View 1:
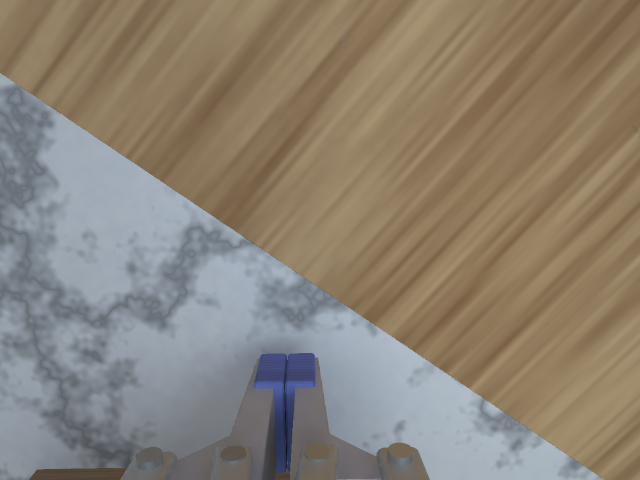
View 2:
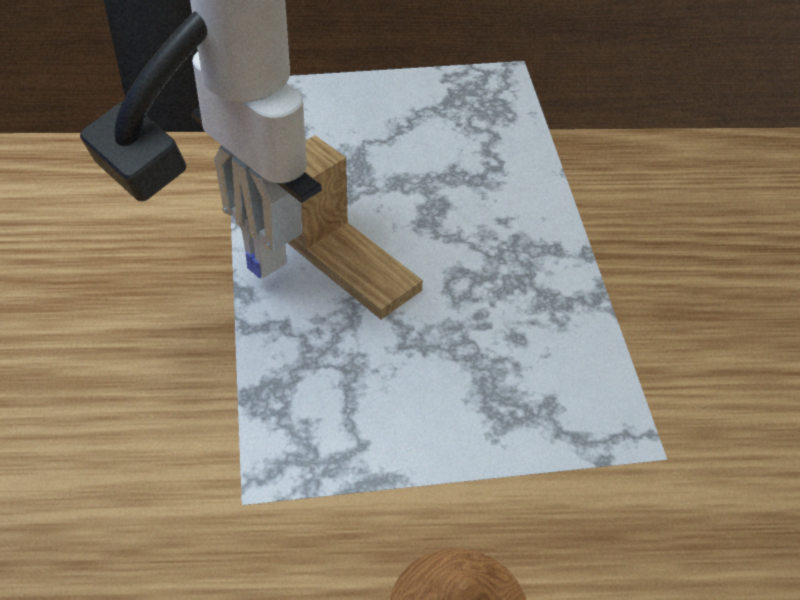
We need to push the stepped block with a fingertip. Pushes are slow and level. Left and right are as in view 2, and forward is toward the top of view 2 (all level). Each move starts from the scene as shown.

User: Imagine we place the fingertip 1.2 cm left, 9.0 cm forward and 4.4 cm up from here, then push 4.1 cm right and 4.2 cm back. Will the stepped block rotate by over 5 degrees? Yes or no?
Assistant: No

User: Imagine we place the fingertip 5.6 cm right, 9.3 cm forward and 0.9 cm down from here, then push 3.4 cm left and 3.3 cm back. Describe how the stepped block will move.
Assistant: It slides, and turns counterclockwise by about 15° (seen from above).

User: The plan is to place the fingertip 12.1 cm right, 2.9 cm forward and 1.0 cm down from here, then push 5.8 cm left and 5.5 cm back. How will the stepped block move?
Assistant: It slides, and turns clockwise by about 40° (seen from above).

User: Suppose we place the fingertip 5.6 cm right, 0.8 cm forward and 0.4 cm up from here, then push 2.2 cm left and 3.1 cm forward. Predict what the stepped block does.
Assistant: It slides along with almost no turn.

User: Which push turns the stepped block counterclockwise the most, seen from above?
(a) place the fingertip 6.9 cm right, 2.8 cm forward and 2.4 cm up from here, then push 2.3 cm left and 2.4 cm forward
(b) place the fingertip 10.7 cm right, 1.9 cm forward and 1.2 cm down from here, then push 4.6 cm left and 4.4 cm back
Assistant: (a)
